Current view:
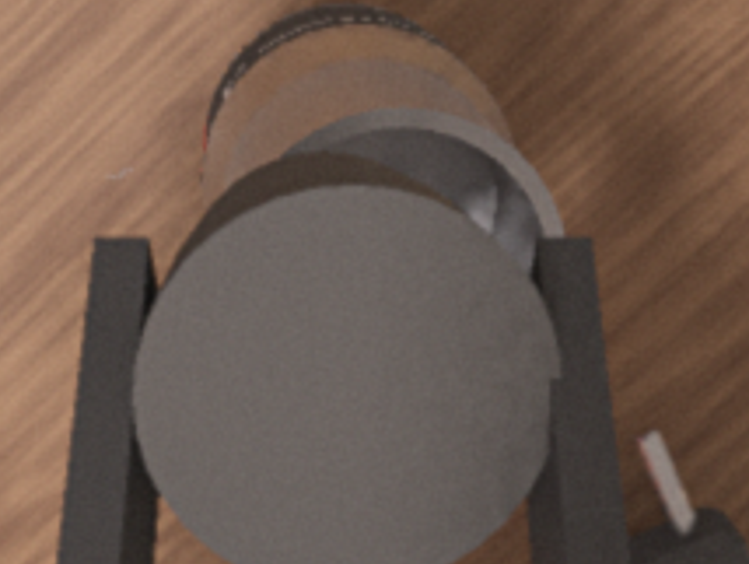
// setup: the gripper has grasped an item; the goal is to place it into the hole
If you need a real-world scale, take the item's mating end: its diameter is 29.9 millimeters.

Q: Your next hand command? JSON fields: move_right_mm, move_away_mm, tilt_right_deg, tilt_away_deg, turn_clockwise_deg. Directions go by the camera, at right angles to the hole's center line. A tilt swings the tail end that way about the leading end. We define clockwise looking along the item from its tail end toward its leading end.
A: {"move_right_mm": 7.4, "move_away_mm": 3.8, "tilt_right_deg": -1, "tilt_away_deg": 2, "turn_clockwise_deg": 0}
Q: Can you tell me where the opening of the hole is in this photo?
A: [398, 278]
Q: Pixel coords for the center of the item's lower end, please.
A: [321, 289]
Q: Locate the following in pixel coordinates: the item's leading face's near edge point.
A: [279, 158]
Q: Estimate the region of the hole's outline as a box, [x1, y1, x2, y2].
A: [245, 127, 548, 420]
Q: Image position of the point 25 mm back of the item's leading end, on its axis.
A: [344, 376]
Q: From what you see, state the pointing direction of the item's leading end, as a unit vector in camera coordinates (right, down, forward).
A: [-0.08, -0.24, 0.97]
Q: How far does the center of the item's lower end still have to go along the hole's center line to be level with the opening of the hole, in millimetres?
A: 8 mm
